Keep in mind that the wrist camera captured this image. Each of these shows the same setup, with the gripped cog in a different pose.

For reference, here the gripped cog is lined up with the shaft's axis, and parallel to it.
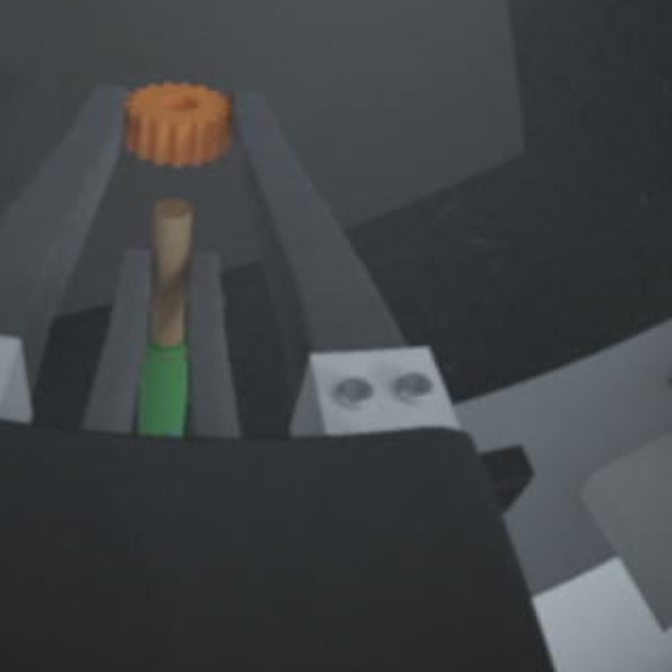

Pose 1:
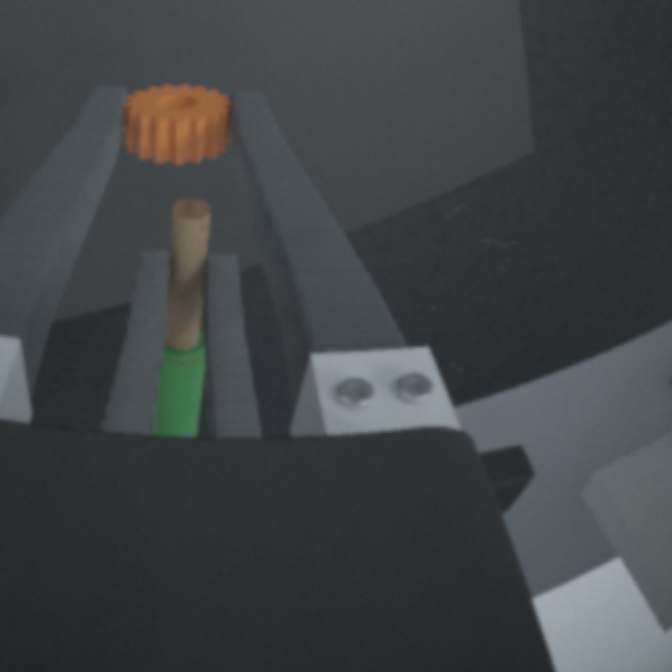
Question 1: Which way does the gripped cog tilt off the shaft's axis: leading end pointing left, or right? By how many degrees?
right, 2.8°
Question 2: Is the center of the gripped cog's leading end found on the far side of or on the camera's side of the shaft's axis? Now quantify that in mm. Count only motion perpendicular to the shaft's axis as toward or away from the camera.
far side, 2.3 mm
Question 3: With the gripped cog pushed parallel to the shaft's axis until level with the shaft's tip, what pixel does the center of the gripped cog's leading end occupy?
(174, 203)

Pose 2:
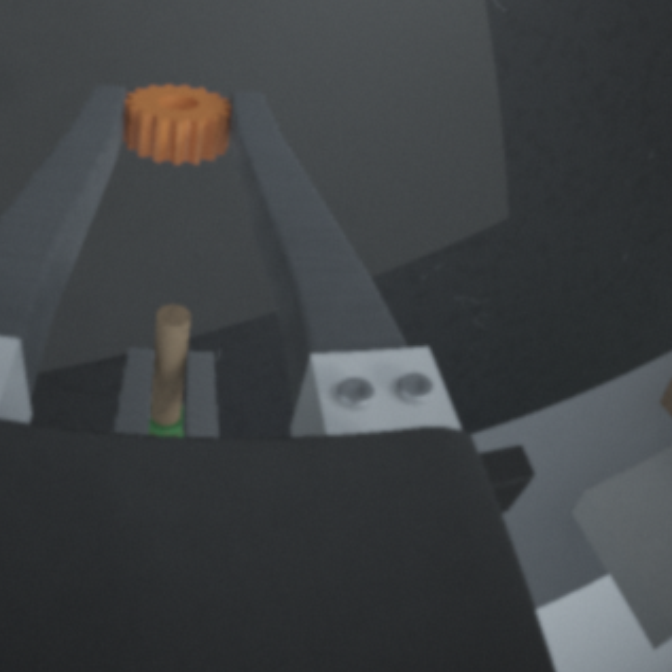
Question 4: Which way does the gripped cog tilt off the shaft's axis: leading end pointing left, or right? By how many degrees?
left, 0.9°
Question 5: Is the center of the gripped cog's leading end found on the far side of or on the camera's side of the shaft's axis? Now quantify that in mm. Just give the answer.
camera's side, 0.4 mm
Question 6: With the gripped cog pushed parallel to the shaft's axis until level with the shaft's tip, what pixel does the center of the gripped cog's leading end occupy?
(164, 315)

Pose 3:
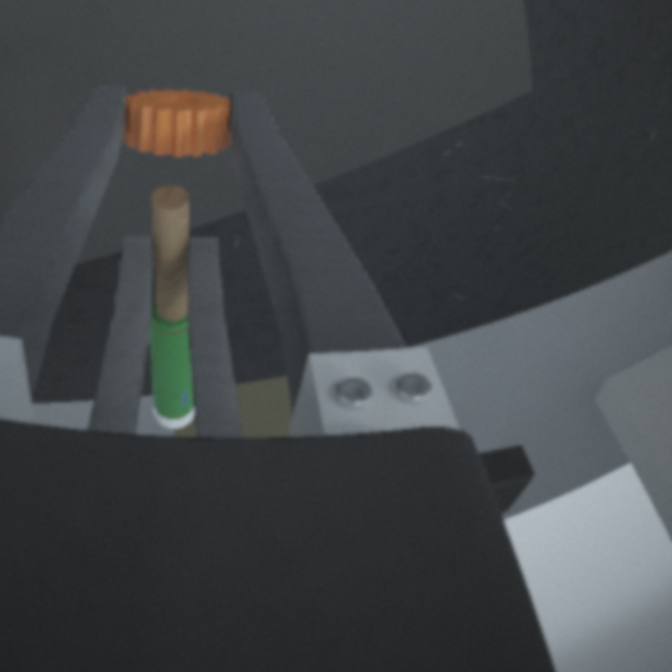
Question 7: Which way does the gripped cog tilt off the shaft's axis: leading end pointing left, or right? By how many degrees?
left, 3.1°
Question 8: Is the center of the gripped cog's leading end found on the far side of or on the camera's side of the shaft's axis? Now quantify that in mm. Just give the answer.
camera's side, 1.3 mm
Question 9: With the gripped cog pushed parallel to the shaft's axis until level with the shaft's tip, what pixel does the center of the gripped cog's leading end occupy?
(177, 200)
